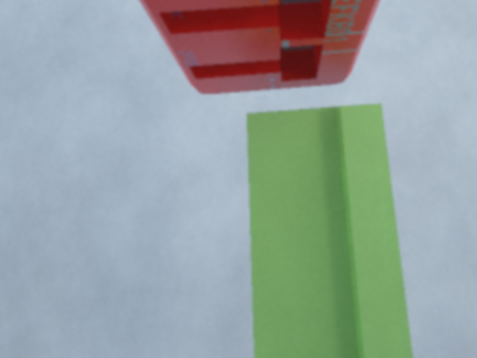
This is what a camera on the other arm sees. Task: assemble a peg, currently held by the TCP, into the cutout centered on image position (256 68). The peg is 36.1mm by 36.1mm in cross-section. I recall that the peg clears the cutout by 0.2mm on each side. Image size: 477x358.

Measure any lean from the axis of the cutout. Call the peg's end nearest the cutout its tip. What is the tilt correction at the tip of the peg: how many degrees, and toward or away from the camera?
11° away from the camera

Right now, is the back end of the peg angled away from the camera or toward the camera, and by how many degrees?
Away from the camera, 11 degrees

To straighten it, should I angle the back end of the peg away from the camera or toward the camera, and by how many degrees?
Toward the camera, 11 degrees

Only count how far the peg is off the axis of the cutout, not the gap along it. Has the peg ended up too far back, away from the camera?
Yes

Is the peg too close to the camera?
No.

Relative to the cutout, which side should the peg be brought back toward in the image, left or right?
Left

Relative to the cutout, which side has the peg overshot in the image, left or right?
Right
